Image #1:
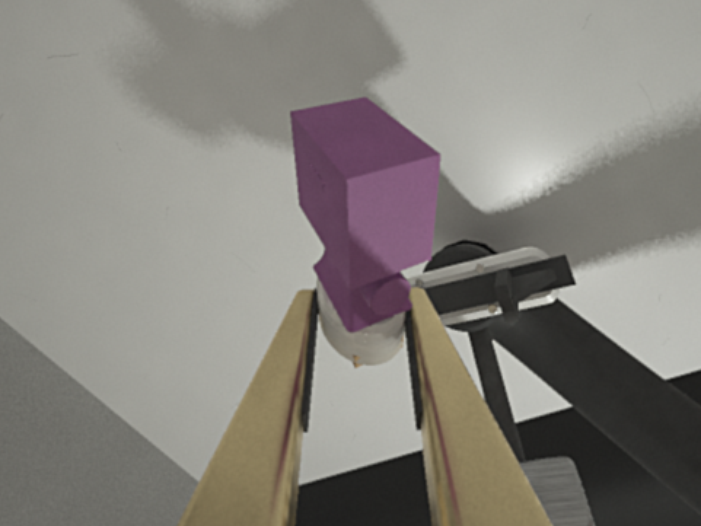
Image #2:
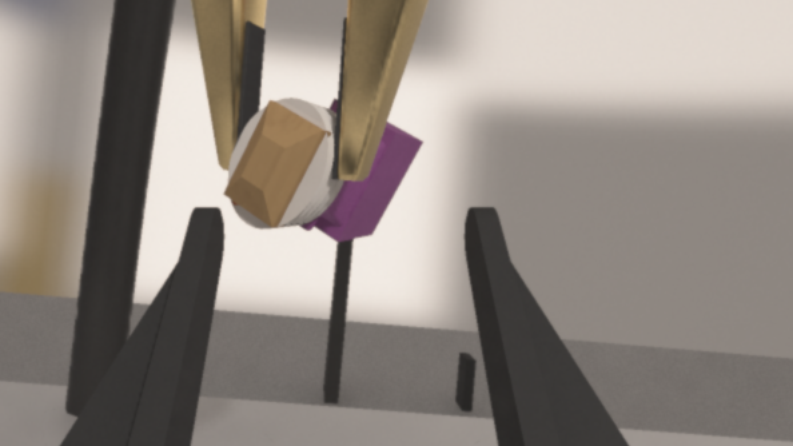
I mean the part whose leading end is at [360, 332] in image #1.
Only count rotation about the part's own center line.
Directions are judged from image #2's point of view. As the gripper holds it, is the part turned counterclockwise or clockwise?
clockwise
